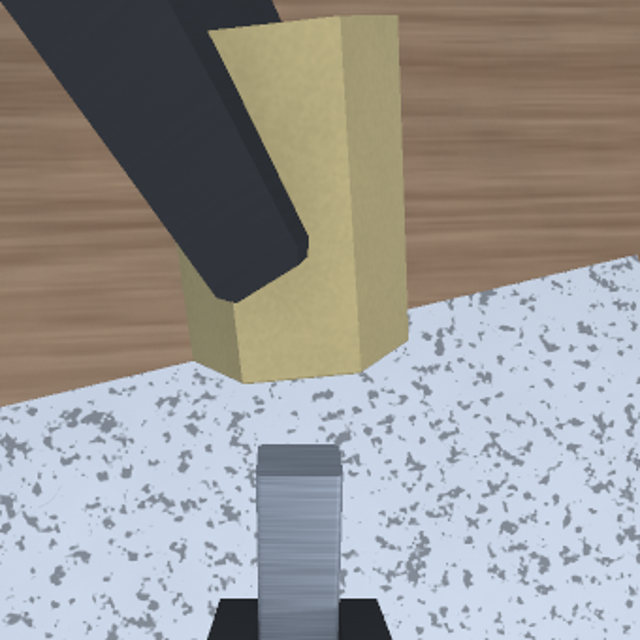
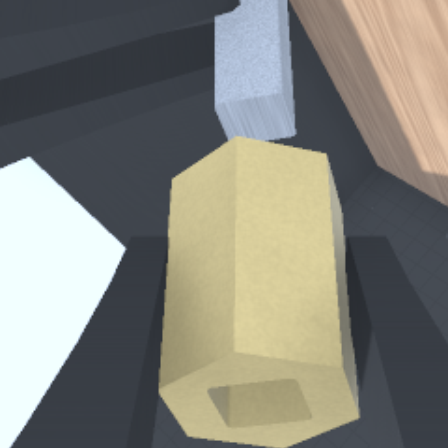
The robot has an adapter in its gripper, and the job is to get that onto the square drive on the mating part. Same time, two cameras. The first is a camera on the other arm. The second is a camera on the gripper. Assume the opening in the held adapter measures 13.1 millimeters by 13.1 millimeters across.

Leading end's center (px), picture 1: [300, 352]
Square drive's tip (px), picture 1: [299, 459]
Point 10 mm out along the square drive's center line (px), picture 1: [299, 395]
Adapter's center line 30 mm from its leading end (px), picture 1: [279, 118]
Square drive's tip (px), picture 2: [255, 120]
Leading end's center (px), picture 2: [258, 193]
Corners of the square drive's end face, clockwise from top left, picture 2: [213, 104], [282, 92], [296, 135], [231, 146]
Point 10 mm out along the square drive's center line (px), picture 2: [257, 164]
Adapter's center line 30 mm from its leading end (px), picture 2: [260, 345]
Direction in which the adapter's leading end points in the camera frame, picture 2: [0.00, -0.76, 0.65]
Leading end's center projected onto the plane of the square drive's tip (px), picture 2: [256, 121]
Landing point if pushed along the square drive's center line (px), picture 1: [299, 459]

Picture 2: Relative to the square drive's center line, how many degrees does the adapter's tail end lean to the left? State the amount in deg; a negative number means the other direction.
1

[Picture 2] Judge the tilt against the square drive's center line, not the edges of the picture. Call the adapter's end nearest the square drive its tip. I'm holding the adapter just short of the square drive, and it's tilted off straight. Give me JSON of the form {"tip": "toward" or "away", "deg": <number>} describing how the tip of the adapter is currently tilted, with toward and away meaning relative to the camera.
{"tip": "away", "deg": 5}

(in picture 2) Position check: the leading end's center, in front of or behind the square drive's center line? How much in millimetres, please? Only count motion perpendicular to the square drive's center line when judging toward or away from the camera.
Behind, 0.1 mm
